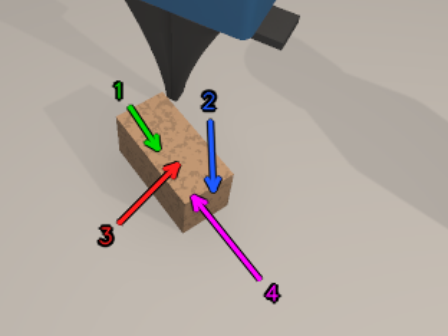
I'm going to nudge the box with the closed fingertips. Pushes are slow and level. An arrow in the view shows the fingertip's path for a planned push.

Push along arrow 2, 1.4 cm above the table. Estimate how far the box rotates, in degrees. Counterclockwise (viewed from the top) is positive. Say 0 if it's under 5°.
-19
